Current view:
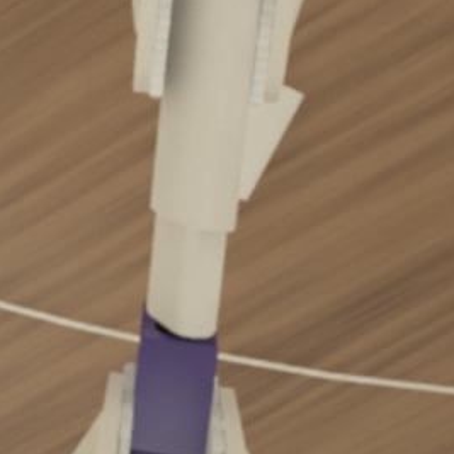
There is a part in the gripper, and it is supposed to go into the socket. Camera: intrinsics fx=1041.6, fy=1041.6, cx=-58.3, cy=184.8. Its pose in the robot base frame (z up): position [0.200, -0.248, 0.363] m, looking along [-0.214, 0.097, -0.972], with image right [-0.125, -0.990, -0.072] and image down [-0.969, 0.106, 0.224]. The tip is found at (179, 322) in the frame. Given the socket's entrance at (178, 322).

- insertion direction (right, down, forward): [-0.06, 0.98, 0.20]
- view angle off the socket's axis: 72°
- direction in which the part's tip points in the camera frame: [-0.06, 0.98, 0.20]
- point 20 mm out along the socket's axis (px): (194, 186)
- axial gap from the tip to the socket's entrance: 1 mm
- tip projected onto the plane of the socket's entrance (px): (179, 327)
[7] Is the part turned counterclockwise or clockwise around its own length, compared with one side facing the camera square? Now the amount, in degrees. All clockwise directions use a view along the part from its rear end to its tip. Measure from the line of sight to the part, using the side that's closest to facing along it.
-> 30° counterclockwise
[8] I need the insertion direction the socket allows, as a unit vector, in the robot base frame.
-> [-0.98, 0.19, 0.03]
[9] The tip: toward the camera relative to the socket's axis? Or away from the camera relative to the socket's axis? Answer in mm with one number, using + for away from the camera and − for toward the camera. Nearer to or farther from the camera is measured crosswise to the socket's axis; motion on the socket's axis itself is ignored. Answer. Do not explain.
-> -2
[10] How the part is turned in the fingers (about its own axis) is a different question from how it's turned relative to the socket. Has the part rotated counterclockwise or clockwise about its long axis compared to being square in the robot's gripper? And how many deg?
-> 27° counterclockwise
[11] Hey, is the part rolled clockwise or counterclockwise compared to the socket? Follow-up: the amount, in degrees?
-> 27° counterclockwise
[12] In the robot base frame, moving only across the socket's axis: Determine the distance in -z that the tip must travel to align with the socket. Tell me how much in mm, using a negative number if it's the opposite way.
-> 2
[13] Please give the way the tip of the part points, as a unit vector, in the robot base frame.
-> [-0.98, 0.18, 0.03]
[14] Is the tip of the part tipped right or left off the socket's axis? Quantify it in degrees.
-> 0°
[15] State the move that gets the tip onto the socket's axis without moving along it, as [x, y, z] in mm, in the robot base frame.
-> [-0.1, -0.3, -2.4]
